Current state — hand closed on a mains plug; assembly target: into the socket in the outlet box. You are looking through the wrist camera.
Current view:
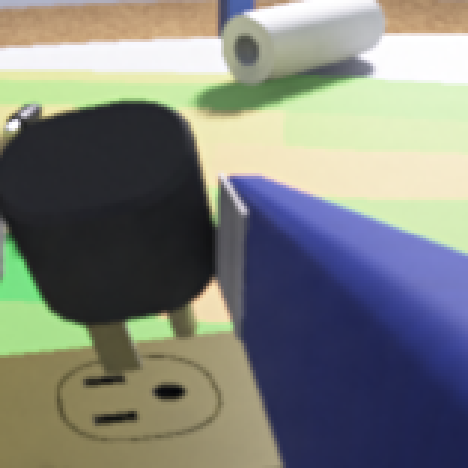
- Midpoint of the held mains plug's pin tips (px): x=151, y=334
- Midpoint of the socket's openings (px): x=137, y=395
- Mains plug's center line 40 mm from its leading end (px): x=97, y=177
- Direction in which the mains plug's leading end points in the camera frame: [0.22, 0.64, 0.74]
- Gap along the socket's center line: 14 mm
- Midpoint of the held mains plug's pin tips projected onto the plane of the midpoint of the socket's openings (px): x=152, y=400

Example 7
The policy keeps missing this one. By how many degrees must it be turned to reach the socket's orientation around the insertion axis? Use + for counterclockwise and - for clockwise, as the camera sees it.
11°

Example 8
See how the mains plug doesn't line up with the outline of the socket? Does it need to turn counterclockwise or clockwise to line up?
counterclockwise

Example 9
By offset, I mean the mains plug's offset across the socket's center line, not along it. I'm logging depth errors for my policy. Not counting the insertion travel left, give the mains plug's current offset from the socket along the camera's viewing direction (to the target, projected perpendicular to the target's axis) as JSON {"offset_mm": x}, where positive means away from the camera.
{"offset_mm": -2}

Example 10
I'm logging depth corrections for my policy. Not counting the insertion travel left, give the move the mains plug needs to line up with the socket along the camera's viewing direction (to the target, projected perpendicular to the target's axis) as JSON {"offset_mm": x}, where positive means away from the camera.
{"offset_mm": 2}

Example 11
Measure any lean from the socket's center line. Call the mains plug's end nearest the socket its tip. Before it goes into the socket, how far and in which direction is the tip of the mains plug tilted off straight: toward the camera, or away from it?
25° away from the camera

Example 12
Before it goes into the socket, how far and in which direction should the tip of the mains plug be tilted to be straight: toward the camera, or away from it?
25° toward the camera

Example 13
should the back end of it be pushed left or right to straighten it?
right
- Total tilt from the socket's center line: 27 deg
